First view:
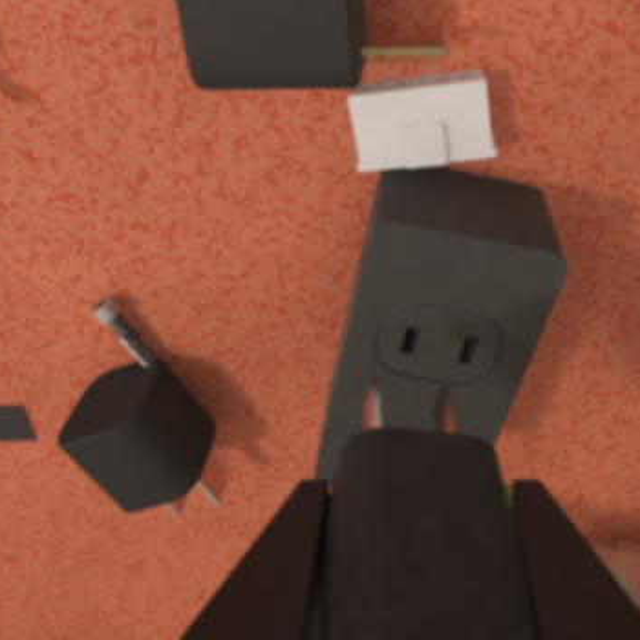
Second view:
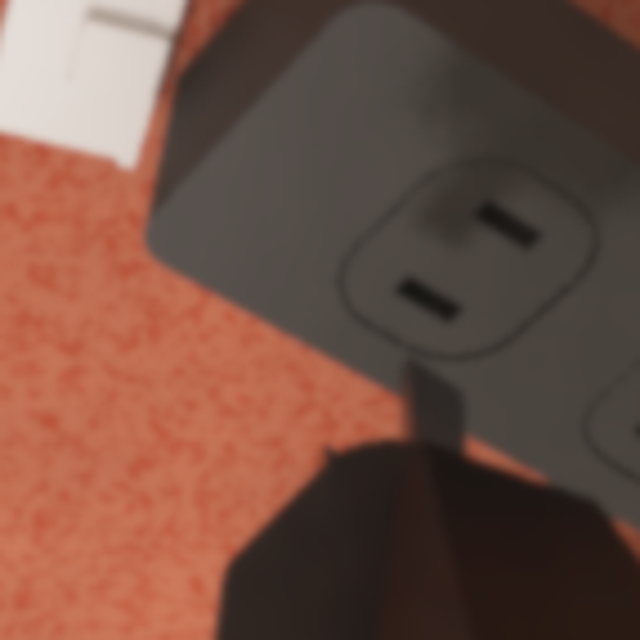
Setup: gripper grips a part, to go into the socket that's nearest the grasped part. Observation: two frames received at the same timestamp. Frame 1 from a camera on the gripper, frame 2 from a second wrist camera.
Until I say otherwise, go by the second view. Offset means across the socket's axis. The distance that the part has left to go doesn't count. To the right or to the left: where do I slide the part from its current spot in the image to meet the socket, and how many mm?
To the right, 8.3 mm
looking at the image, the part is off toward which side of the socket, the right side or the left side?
the left side
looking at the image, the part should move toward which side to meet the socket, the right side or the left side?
the right side
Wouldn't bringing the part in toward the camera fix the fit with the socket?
Yes
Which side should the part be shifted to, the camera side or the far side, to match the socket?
The camera side, 2.9 mm.
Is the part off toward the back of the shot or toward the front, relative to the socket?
Toward the back
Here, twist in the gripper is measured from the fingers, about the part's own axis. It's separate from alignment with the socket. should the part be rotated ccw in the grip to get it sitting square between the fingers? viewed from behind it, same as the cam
yes
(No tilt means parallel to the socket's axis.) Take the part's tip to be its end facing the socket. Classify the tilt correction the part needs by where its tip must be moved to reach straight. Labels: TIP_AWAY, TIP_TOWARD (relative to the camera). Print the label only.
TIP_TOWARD
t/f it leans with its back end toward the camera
true
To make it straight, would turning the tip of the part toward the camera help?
Yes
